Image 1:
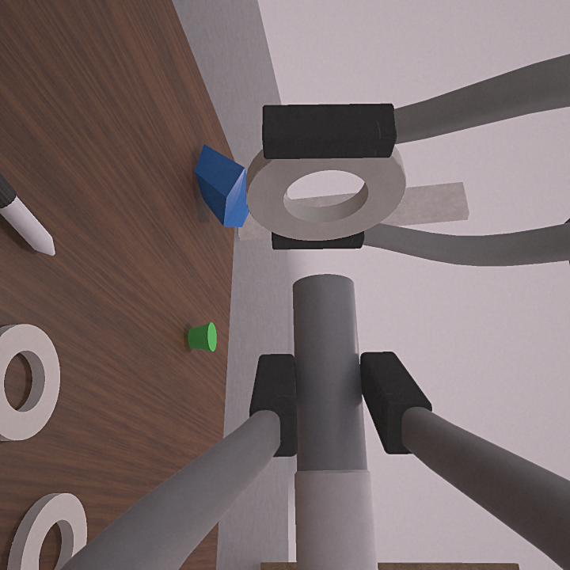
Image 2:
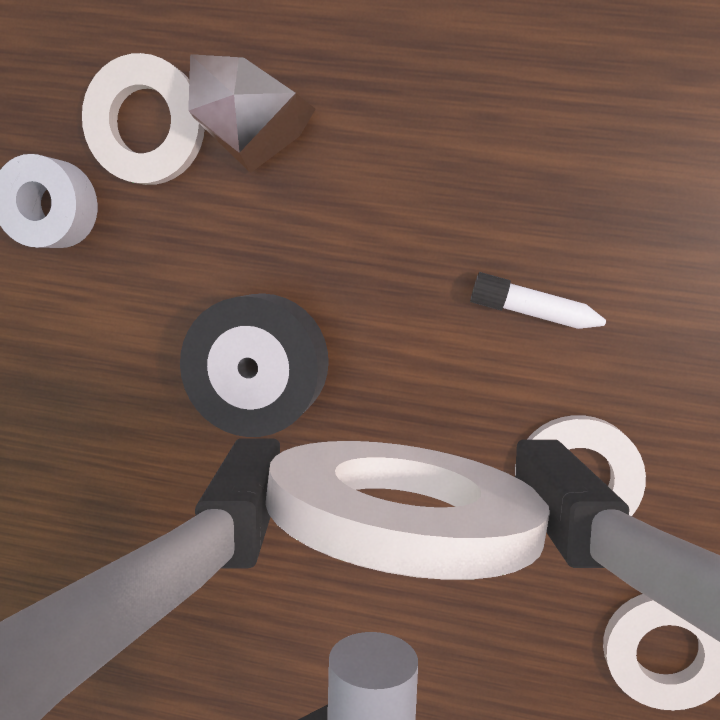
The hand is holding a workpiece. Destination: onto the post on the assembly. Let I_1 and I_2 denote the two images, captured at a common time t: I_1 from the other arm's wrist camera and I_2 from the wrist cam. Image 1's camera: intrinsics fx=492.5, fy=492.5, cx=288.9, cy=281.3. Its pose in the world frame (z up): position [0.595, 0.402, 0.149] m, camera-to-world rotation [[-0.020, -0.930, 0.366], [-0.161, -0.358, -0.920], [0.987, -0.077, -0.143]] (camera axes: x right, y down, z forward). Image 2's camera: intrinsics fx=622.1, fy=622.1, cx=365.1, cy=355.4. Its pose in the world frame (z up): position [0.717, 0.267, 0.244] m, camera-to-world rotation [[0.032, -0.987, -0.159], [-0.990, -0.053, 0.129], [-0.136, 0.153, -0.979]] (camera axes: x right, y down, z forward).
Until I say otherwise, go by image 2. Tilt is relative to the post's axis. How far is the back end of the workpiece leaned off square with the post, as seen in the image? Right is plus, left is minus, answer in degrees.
5.7°

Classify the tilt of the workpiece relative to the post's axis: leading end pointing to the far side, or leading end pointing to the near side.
near side

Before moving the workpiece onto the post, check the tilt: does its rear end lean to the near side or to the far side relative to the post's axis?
far side

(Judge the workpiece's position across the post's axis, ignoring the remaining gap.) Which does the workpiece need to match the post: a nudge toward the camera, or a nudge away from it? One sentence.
It needs a nudge away from the camera.

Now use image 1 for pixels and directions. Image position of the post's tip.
(323, 285)

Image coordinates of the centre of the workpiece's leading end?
(325, 198)

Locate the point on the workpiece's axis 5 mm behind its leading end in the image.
(324, 185)

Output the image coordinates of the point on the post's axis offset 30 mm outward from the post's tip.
(318, 190)

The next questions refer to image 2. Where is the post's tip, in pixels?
(373, 658)

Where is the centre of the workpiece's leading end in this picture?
(402, 513)

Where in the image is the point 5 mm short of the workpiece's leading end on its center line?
(406, 486)

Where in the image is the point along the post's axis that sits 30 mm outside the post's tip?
(379, 505)

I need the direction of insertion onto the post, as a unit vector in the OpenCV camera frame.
[-0.03, 0.99, 0.16]

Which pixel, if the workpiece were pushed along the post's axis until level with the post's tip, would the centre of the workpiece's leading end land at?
(396, 667)

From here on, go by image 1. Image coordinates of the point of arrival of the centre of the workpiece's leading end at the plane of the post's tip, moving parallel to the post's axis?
(330, 290)
